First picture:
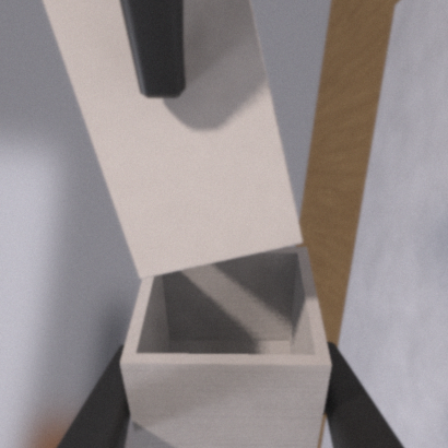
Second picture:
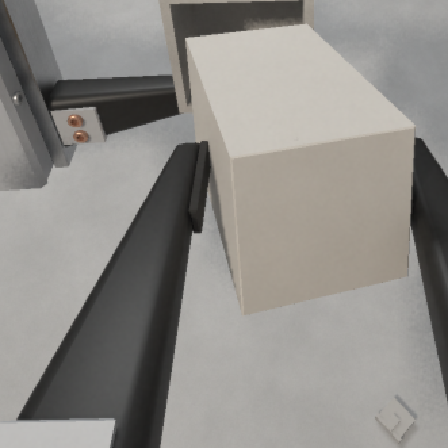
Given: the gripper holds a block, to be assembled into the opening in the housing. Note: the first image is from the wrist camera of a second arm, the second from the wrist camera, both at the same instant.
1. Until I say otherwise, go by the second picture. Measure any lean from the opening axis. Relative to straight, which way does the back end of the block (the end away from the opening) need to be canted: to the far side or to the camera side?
Far side

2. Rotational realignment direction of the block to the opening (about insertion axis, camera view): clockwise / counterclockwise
counterclockwise

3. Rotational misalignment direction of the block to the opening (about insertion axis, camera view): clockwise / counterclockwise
clockwise

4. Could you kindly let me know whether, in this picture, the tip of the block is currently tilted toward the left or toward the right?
The tip is tilted toward the left.

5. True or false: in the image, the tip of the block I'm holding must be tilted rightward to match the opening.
True

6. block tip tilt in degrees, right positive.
-14

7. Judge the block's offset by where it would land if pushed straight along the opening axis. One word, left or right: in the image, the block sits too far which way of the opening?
right
